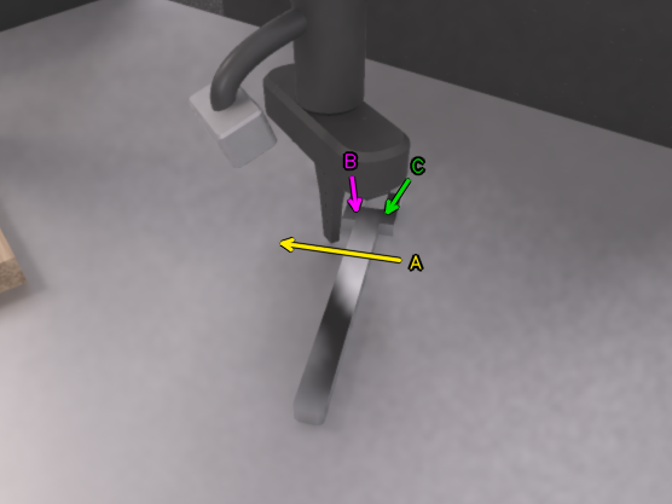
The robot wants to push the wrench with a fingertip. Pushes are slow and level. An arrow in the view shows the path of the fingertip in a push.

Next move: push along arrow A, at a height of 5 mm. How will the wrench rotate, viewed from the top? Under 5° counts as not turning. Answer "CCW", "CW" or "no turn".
CCW
